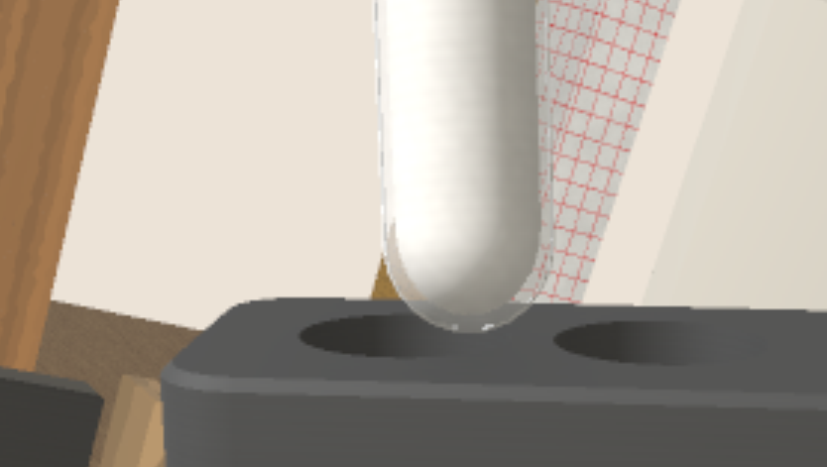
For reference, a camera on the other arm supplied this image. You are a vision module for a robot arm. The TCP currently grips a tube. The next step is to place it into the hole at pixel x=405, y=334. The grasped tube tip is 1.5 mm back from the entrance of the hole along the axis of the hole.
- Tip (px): [471, 331]
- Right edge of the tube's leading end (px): [510, 329]
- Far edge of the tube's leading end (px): [471, 332]
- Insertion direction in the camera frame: [-0.01, 0.92, 0.38]
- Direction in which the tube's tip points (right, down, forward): [0.03, 0.99, 0.15]
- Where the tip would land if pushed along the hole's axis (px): [471, 362]
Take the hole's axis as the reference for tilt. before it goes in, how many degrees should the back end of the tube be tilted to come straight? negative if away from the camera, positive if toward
+14°
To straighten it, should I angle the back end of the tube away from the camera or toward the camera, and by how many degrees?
Toward the camera, 14 degrees
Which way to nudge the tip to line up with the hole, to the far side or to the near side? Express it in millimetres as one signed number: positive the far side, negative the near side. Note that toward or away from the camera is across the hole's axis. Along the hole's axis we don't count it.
+6.3
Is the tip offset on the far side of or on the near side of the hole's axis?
Near side
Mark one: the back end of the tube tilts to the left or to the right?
left
